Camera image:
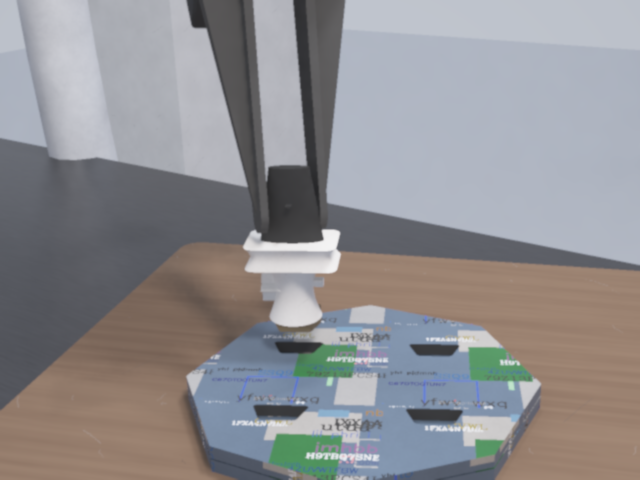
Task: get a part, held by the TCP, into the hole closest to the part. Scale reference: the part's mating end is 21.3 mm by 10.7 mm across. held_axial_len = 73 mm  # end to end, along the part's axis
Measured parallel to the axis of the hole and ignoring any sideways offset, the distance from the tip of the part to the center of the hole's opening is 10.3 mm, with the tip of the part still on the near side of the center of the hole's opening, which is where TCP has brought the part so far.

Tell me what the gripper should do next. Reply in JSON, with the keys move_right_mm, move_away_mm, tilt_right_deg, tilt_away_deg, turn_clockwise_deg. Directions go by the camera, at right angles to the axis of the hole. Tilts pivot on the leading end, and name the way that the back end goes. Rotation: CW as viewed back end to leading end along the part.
{"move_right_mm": 0.1, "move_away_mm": 0.3, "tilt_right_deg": 0, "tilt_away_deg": 0, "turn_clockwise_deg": 0}

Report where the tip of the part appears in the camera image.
(296, 327)

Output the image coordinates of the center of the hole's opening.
(297, 347)

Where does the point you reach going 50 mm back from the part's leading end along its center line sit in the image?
(291, 220)

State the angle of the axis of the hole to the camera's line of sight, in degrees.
62.9°

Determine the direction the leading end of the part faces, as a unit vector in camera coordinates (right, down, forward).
[0.04, 0.93, 0.35]

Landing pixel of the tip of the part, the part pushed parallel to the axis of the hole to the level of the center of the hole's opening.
(297, 347)

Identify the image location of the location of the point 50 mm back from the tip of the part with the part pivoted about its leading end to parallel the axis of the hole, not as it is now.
(291, 220)
